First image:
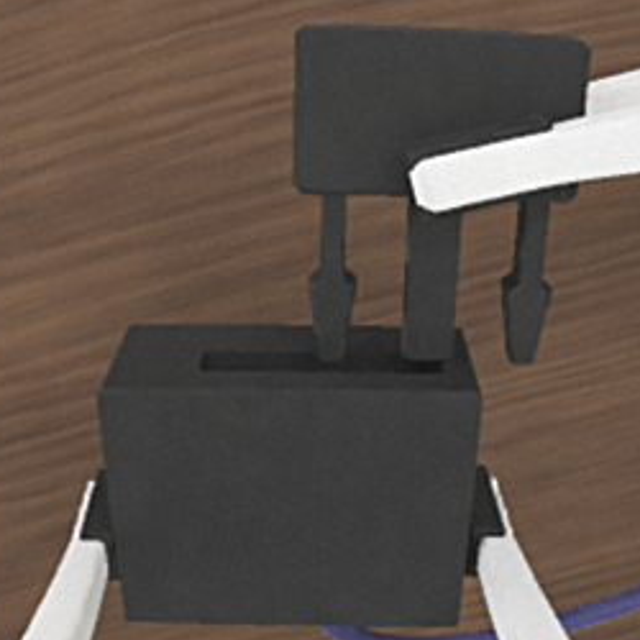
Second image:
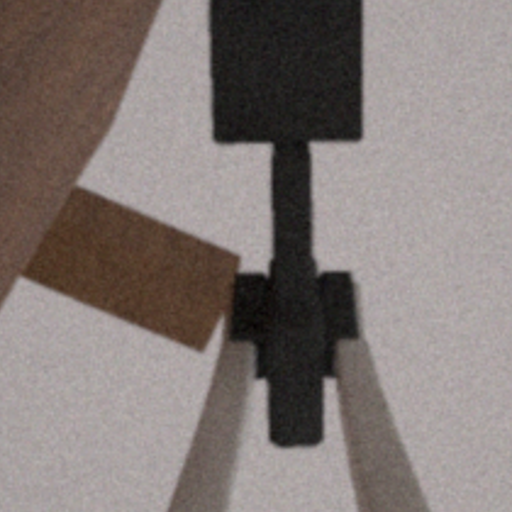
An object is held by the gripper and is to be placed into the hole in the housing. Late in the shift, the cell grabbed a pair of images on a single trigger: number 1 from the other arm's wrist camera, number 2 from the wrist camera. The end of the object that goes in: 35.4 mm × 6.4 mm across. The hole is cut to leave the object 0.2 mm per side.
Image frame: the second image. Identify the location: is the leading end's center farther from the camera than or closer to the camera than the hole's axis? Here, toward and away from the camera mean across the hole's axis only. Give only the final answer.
closer
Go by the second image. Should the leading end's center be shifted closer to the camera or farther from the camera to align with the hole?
farther
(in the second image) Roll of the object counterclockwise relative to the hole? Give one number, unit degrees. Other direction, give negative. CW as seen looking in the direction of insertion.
0
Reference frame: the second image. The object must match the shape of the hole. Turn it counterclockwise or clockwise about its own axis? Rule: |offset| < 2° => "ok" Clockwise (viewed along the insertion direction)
ok
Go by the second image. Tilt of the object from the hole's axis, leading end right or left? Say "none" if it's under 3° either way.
none
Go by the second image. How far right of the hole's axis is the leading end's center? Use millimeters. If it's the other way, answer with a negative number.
-1.9
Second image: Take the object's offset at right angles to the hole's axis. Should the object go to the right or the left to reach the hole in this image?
The right
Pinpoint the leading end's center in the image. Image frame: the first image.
[426, 353]
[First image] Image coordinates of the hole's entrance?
[321, 361]
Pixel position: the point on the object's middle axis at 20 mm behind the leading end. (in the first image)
[433, 225]
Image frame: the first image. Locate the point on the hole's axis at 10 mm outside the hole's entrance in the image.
[321, 299]
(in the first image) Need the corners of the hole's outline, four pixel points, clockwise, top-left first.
[203, 351], [439, 354], [444, 374], [197, 371]
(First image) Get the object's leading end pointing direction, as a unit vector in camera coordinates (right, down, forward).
[-0.01, 0.86, 0.52]
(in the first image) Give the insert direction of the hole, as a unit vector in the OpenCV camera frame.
[-0.01, 0.86, 0.52]
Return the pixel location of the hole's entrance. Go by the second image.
[301, 124]
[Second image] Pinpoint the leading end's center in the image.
[290, 141]
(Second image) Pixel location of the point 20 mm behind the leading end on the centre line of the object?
[292, 255]
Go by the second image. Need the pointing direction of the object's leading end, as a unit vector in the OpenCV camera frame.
[-0.01, -0.95, -0.31]
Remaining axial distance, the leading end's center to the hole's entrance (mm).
0.7 mm
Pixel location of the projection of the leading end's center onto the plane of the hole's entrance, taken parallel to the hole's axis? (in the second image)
[290, 137]
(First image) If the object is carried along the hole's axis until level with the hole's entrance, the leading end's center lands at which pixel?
[425, 357]
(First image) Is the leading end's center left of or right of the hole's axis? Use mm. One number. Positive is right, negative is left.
15.5
